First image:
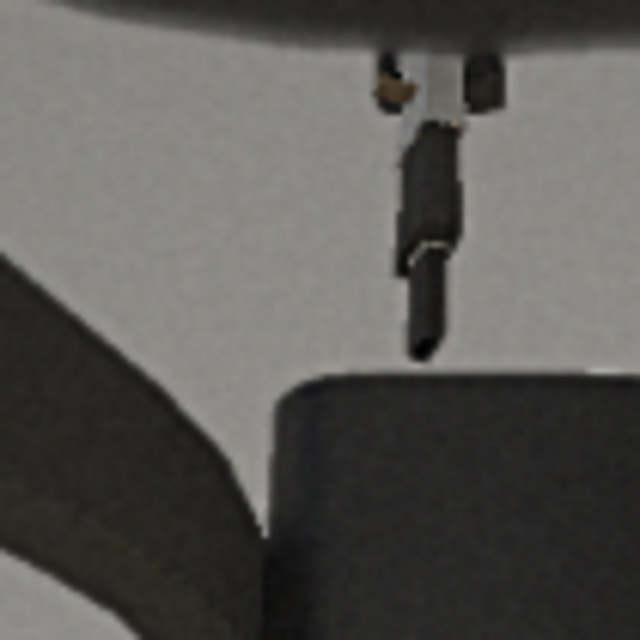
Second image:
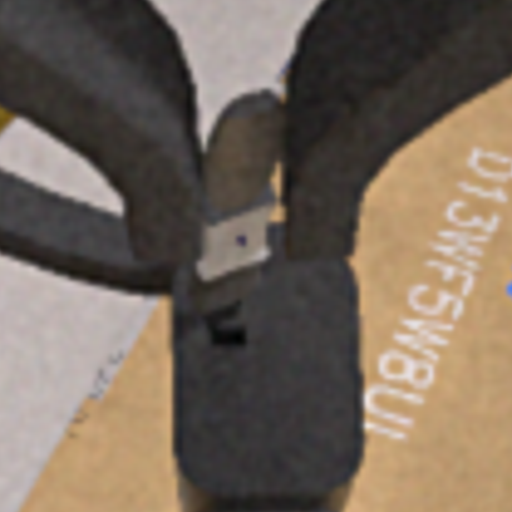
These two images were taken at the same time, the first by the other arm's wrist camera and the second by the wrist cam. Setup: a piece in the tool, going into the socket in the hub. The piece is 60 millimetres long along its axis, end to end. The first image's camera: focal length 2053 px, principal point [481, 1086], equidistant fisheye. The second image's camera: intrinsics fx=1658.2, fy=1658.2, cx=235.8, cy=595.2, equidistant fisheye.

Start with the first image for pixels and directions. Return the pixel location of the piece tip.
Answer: [425, 350]

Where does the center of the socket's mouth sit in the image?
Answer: [432, 420]

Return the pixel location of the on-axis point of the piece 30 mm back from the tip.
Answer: [431, 90]

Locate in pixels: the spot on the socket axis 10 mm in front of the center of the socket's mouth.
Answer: [433, 319]

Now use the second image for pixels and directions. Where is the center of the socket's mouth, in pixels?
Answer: [228, 336]

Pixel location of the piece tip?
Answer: [219, 317]

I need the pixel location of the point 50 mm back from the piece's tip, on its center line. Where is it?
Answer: [243, 150]

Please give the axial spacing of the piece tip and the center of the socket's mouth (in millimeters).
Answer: 6 mm

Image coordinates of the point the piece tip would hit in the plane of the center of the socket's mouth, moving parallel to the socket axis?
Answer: [219, 332]

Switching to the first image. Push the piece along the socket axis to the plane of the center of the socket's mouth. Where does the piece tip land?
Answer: [424, 413]

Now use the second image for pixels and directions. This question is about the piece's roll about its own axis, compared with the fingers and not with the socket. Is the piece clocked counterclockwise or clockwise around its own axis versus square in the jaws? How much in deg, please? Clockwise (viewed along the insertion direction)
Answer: Hard to tell from this view: somewhere between 15 deg counterclockwise and 52 deg counterclockwise. I'd look again from closer, or from another side.

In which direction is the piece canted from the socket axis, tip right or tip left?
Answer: Left

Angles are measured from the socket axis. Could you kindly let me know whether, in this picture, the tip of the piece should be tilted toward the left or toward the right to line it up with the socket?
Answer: The tip should be tilted toward the right.

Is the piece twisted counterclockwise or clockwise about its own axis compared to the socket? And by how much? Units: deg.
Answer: Hard to tell from this view: somewhere between 2 deg clockwise and 34 deg counterclockwise. I'd look again from closer, or from another side.

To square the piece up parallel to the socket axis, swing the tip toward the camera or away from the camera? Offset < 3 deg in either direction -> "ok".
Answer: ok

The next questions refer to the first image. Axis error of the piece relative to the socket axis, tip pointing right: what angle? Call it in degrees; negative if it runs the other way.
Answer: 0
